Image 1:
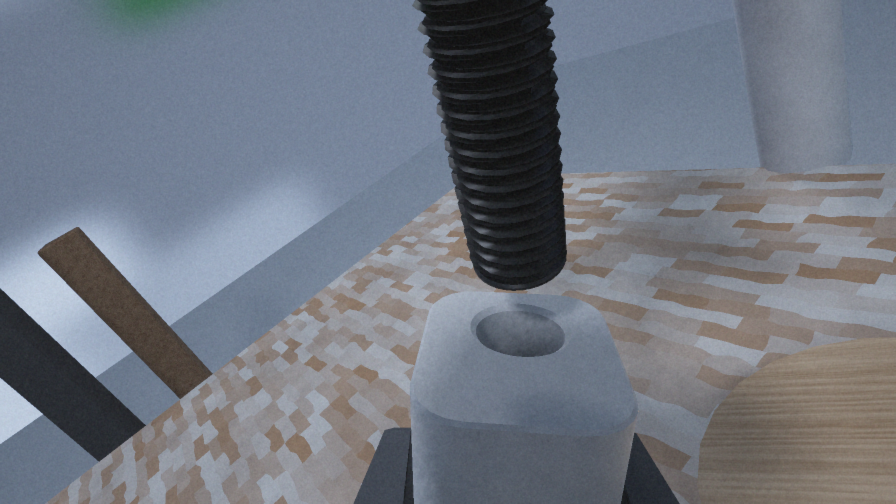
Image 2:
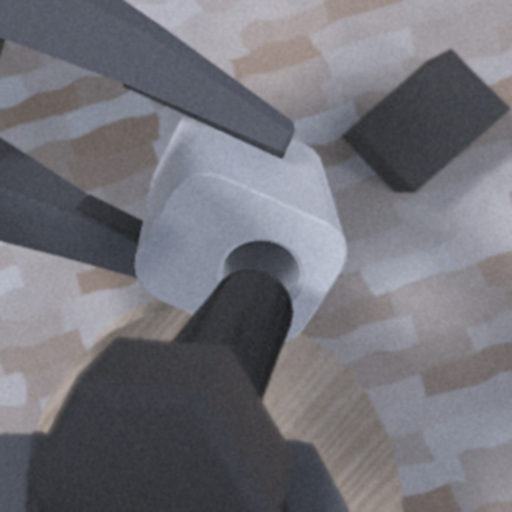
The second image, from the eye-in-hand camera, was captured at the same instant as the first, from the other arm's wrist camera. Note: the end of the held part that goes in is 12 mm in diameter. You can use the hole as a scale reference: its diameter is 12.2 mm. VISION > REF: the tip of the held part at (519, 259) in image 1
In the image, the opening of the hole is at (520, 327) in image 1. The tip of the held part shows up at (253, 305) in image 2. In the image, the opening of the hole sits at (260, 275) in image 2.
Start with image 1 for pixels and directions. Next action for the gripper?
Swing the held part's tail end 9° to the right and 19° further from the camera, pivoting on its leading end. Shift the held part 1 mm to the right and 2 mm further from the camera. Then guide it straight in.
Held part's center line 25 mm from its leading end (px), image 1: (490, 57)
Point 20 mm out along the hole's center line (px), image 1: (530, 185)
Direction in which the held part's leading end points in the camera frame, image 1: [0.20, 0.76, 0.63]
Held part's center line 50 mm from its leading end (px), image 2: (157, 471)
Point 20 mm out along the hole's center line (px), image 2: (267, 354)
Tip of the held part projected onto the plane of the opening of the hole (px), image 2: (250, 265)
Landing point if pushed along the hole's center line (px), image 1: (514, 336)
